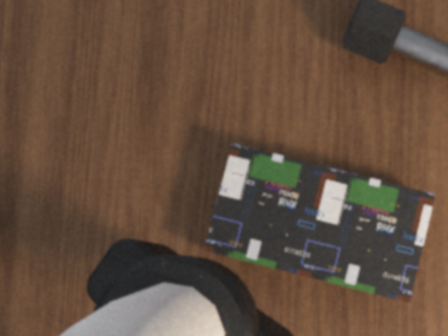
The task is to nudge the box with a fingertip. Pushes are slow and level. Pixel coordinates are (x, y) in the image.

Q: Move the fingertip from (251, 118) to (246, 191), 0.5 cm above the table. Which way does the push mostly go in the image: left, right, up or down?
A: down

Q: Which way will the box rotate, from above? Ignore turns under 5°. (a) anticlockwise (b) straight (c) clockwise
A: a
